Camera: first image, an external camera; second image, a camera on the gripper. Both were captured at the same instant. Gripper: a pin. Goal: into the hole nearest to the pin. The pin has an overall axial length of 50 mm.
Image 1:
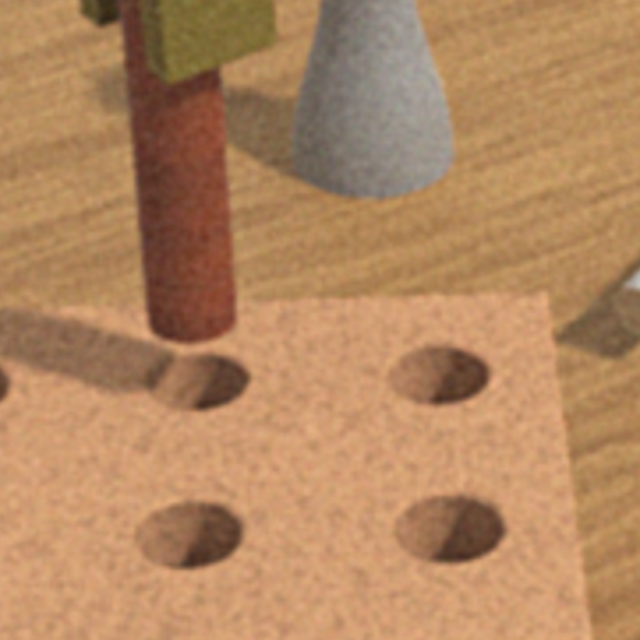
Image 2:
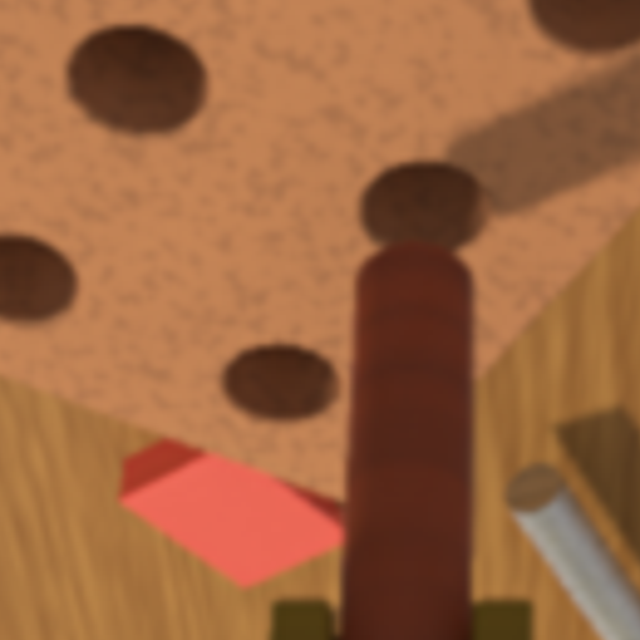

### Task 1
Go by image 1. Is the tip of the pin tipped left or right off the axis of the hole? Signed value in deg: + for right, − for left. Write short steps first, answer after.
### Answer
Tip at [192, 318]
20 mm back along its center line: [179, 149]
If it were straight, that would be at [179, 149]
The difference has a component of 0.1 px right
At about 10.33 px/mm, that's 0.1 / 10.33 = 0.0 mm
Its tail end leans asin(0.0 / 20) = 0° that way
Answer: 0
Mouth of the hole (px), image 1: [197, 379]
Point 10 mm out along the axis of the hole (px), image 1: [190, 299]
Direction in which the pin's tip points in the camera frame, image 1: [0.07, 0.86, 0.51]
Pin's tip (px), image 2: [415, 284]
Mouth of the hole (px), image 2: [425, 212]
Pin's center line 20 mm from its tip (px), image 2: [409, 491]
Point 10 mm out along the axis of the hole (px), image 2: [423, 305]
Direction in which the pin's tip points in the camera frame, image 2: [0.00, -0.82, 0.58]
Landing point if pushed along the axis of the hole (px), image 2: [417, 208]
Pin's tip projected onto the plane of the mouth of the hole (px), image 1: [197, 383]
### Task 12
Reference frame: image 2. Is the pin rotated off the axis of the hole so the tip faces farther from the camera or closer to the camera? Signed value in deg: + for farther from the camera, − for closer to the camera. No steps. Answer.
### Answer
0
